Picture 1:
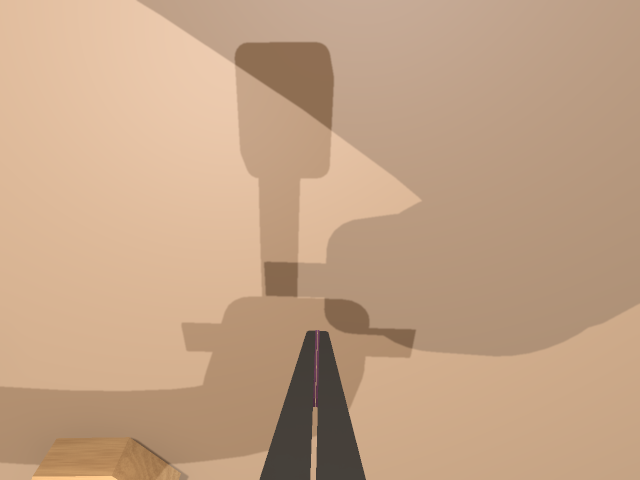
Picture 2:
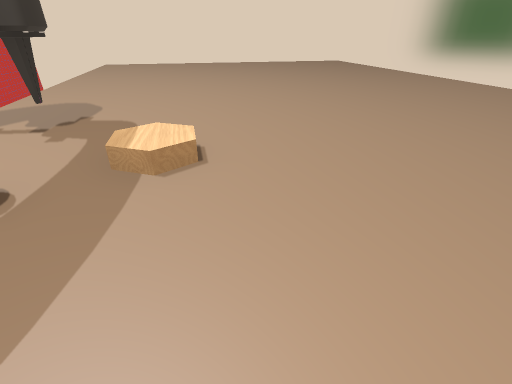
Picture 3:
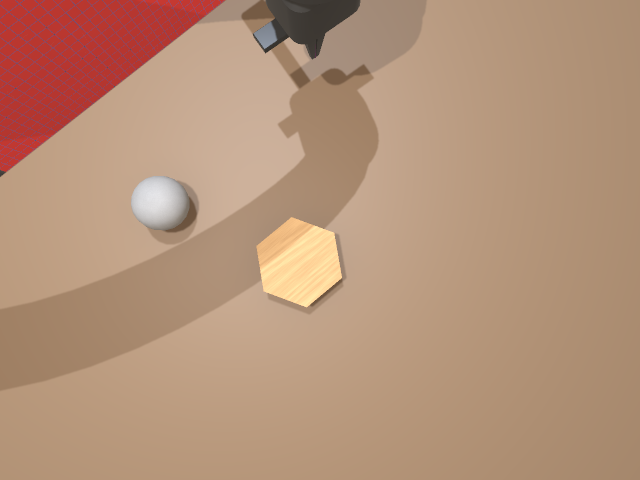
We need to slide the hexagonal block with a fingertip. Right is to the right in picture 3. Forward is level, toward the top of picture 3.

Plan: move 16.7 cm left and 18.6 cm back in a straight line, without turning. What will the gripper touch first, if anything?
The ball
